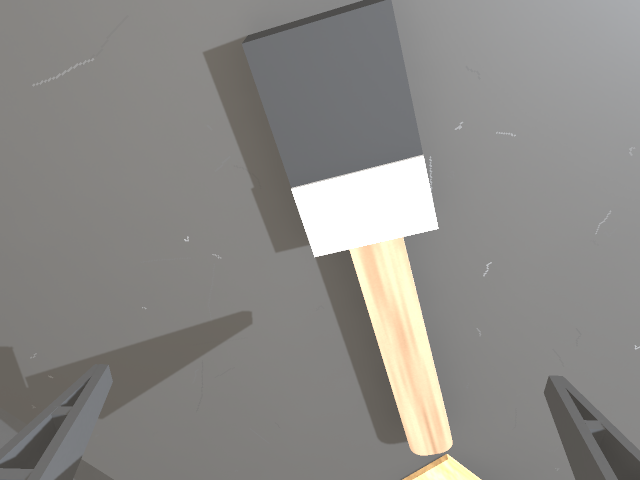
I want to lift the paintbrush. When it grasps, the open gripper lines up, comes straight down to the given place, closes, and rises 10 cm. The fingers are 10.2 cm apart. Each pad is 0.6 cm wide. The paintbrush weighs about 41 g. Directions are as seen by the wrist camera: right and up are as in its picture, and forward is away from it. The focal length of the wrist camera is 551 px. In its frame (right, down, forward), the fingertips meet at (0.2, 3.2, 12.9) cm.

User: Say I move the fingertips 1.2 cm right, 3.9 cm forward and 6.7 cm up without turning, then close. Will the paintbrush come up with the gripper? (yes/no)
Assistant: yes
